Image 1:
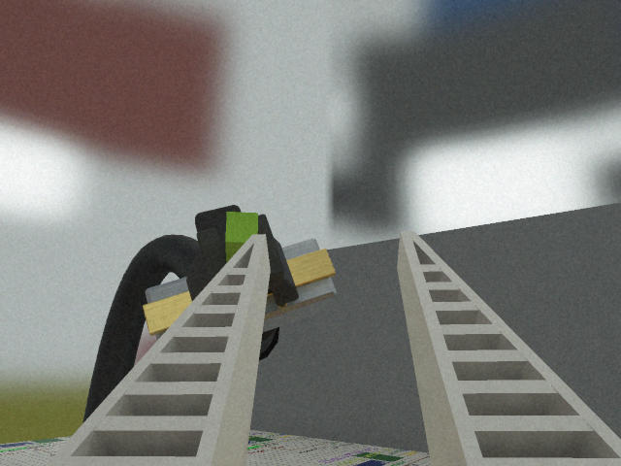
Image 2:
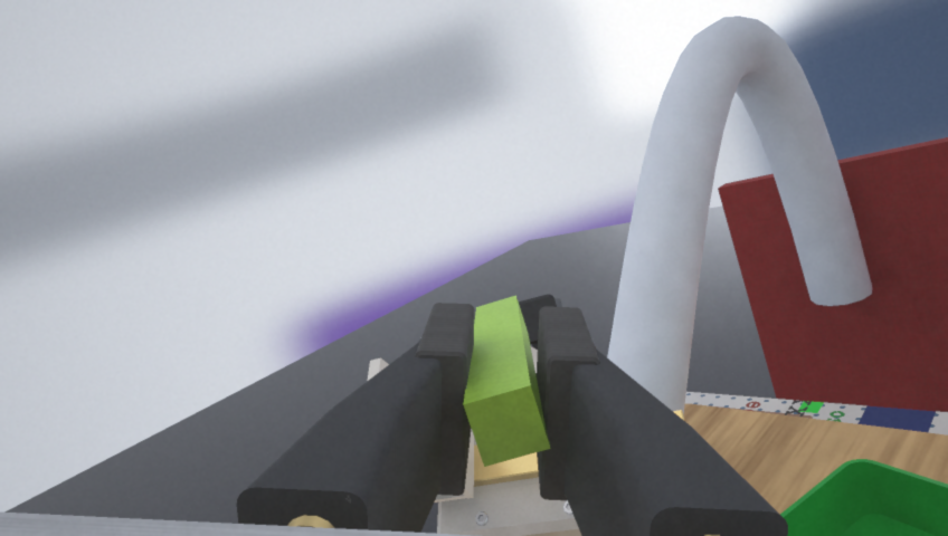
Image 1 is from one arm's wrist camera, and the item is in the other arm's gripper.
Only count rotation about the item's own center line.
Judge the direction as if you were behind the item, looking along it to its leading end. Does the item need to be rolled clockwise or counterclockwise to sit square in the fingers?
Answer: clockwise
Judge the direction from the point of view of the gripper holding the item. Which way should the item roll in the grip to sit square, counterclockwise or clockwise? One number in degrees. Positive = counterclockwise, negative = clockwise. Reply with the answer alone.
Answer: -19
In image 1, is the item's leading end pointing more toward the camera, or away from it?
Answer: toward
